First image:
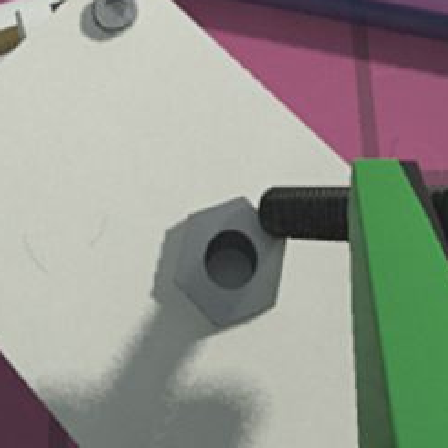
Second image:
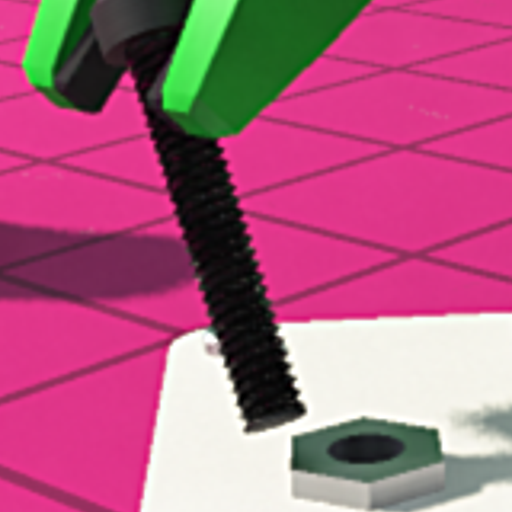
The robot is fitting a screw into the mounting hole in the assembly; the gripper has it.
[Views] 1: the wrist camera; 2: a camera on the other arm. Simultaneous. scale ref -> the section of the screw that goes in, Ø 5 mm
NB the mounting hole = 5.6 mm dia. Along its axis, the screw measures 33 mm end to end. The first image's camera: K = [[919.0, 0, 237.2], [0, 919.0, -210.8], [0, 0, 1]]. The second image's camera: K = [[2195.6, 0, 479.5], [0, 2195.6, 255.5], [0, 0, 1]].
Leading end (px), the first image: (275, 211)
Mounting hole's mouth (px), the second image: (366, 448)
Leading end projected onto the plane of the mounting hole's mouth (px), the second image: (277, 450)
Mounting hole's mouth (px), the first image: (230, 259)
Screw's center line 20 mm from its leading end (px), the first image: (406, 215)
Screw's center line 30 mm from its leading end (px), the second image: (152, 33)
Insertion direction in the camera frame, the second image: [0.02, 0.95, 0.30]
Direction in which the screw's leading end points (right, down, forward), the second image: [0.32, 0.93, -0.16]
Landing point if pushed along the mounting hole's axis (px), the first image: (274, 214)
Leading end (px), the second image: (276, 423)
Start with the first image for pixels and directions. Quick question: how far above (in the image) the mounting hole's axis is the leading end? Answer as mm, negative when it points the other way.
+4.3
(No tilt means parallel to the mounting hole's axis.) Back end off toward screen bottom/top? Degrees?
Toward screen bottom, 7°
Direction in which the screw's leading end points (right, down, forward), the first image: [-0.53, 0.34, 0.78]
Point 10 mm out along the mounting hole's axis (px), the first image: (232, 250)
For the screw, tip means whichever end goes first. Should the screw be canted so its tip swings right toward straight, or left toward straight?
Right
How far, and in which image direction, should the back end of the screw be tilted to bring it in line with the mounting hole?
31° to the left
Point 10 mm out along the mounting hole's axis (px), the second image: (360, 315)
